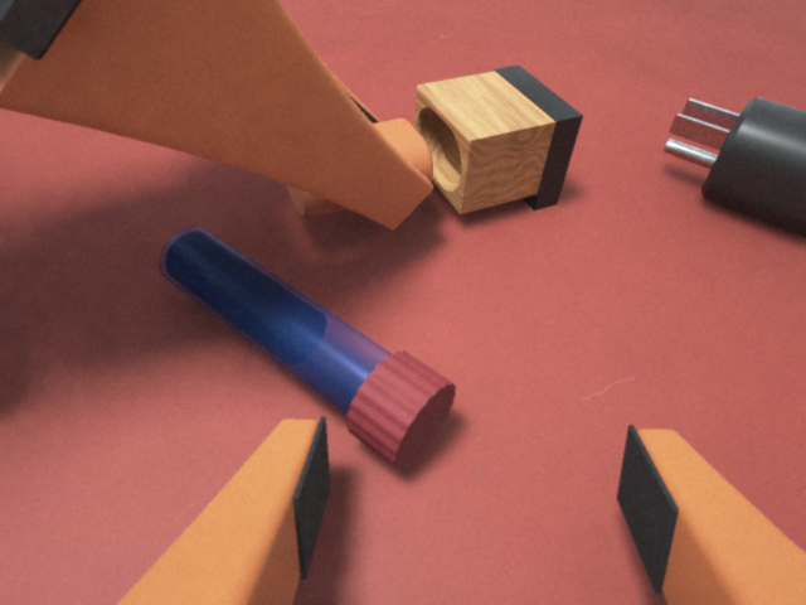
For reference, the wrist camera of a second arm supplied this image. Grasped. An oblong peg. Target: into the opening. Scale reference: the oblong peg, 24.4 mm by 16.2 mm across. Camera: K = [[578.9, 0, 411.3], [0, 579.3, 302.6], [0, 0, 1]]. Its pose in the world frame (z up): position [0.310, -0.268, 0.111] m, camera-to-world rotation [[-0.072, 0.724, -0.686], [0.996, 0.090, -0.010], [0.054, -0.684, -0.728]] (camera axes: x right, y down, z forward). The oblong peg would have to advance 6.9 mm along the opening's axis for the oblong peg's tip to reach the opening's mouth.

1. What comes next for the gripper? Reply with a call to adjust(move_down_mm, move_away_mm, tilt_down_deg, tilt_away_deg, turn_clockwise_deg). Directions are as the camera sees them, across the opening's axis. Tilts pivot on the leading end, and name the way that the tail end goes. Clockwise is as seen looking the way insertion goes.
adjust(0.3, -0.2, 0, 0, 0)
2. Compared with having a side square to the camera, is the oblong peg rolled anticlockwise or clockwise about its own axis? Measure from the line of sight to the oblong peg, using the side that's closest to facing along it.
Clockwise
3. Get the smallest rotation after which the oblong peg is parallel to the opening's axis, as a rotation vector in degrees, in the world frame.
[0, 0, 0]
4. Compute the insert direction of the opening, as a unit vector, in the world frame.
[-0.50, 0.87, 0.00]
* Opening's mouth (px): (437, 149)
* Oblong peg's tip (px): (416, 153)
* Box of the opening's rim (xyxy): [417, 109, 460, 188]
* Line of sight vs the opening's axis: 64.4°
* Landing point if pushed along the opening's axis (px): (437, 148)
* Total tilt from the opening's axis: 0.5°
